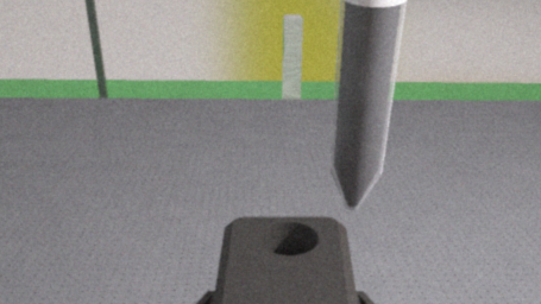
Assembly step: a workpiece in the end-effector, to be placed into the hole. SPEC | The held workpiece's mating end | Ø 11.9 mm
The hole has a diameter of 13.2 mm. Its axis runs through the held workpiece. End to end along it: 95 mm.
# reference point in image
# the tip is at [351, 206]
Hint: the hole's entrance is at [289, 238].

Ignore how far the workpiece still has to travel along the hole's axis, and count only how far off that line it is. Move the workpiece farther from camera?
No
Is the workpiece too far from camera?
Yes
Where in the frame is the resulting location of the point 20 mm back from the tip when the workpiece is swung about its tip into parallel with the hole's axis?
[358, 127]
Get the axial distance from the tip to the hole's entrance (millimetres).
1
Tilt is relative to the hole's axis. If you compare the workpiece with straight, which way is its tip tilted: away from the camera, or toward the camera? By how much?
Away from the camera, 5 degrees
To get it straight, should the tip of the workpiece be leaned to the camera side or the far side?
Lean it 5° to the camera side.
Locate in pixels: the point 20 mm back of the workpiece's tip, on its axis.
[359, 131]
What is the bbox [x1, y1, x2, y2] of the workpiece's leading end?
[345, 203, 358, 210]
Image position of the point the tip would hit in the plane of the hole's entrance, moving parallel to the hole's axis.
[351, 208]
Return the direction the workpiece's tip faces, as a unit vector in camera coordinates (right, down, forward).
[0.00, 0.72, 0.70]
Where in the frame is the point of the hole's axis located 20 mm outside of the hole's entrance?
[290, 156]
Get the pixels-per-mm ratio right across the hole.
4.5
